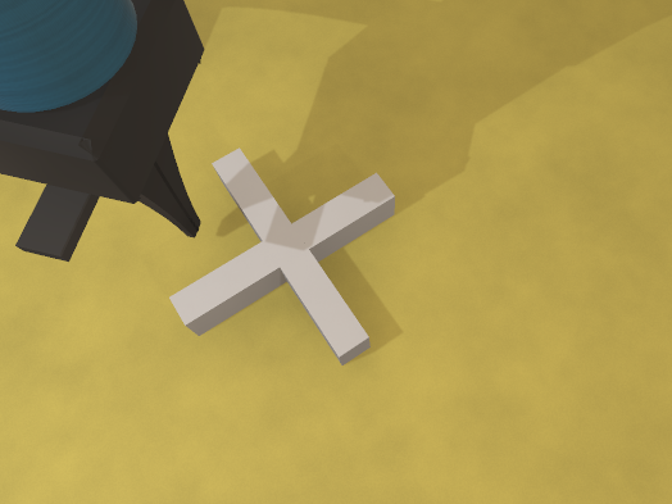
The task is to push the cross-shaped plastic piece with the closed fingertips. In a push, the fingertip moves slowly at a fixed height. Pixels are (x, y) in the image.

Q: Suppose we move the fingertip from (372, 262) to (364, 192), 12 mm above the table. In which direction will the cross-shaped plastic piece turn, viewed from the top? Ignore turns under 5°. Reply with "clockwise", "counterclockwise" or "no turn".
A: counterclockwise
